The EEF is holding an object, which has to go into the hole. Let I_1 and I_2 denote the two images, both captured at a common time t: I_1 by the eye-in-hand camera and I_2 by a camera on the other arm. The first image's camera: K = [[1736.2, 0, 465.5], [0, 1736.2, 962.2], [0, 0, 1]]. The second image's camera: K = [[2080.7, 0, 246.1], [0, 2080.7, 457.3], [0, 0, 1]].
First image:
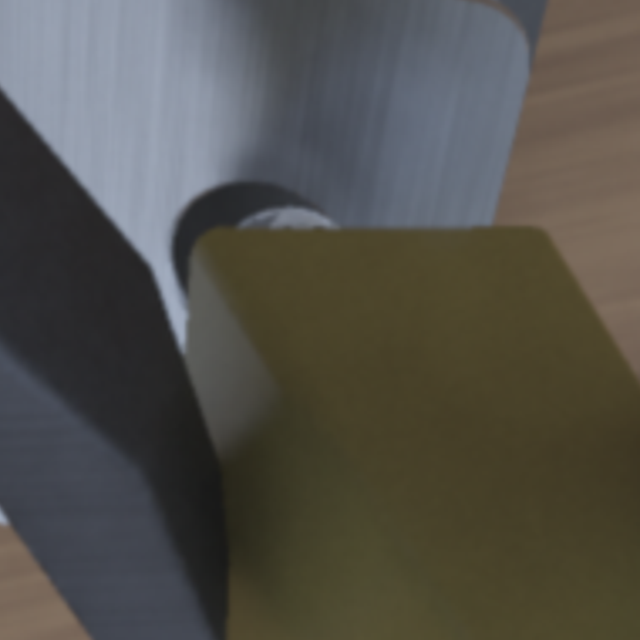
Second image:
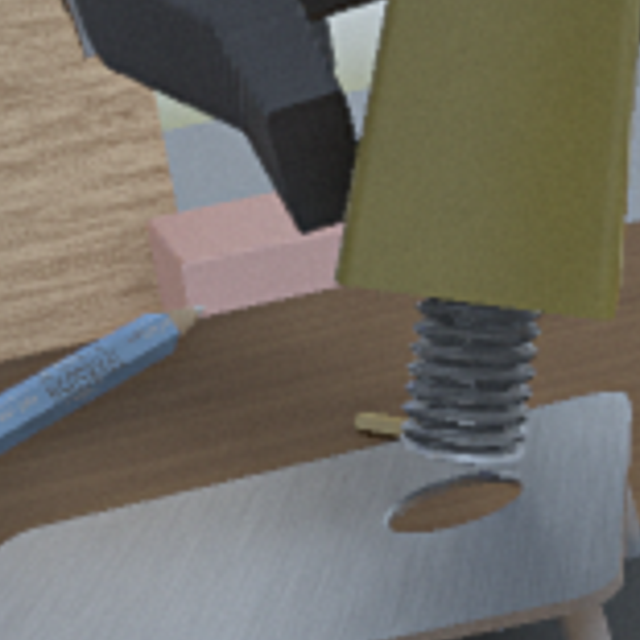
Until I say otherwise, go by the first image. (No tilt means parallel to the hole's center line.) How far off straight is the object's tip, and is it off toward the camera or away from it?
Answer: 7°, away from the camera

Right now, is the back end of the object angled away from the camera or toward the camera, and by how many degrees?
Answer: Toward the camera, 7 degrees

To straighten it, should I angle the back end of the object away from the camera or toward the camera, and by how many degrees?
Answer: Away from the camera, 7 degrees

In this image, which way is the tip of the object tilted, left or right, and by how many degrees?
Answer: Left, 22 degrees

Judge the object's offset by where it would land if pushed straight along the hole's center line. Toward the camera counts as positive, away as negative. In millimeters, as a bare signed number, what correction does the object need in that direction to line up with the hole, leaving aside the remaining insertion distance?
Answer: -2.4

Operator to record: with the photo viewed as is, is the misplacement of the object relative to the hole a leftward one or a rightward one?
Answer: Rightward

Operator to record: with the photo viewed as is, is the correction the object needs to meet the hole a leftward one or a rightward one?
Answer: Leftward

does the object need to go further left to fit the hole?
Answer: yes
